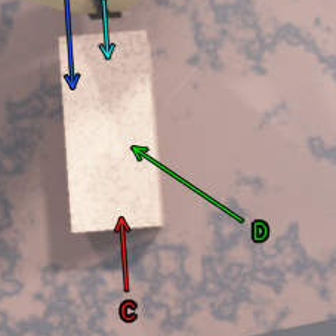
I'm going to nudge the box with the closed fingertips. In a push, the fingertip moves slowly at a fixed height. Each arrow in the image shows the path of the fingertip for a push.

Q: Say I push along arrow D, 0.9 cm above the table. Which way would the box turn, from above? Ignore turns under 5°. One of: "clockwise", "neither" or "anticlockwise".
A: clockwise
